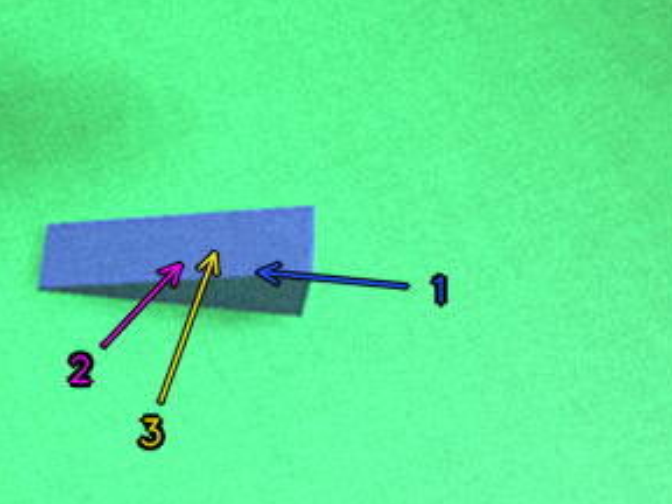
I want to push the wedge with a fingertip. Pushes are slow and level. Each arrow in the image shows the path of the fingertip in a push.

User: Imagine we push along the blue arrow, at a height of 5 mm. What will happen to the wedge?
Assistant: It slides along with almost no turn.

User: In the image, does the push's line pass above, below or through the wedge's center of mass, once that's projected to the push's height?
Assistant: Through it

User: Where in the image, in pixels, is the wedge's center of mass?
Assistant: [210, 259]

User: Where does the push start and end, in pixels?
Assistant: From [406, 286] to [259, 272]
